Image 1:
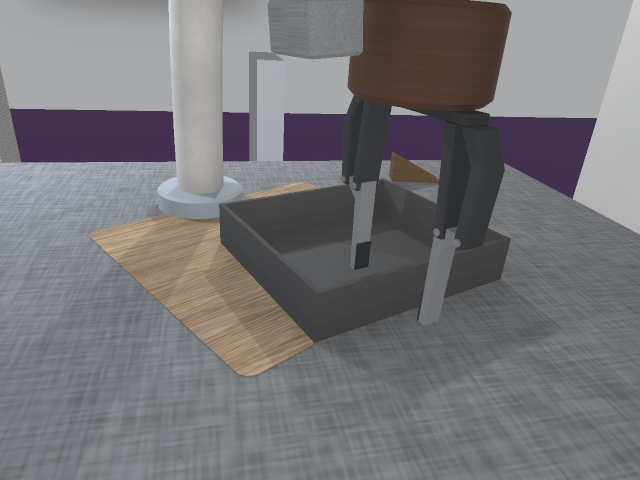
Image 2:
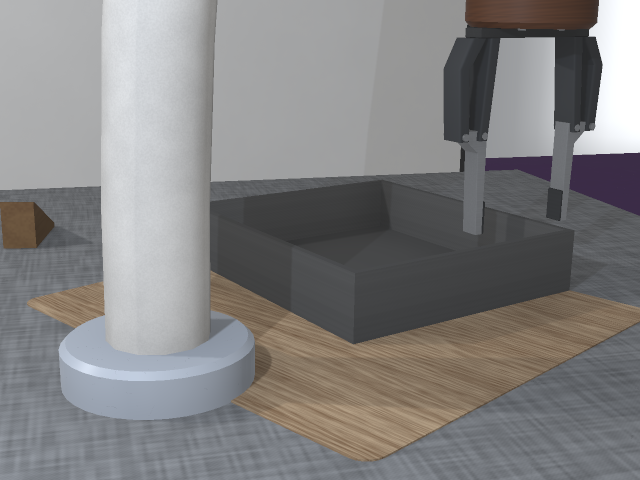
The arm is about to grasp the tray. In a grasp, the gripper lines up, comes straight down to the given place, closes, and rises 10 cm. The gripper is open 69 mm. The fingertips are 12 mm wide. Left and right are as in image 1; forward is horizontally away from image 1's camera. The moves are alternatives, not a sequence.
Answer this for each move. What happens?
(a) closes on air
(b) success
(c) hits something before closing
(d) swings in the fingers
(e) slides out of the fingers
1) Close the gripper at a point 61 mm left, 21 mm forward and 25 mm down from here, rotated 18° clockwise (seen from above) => c
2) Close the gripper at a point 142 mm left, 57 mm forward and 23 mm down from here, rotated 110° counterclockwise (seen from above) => c
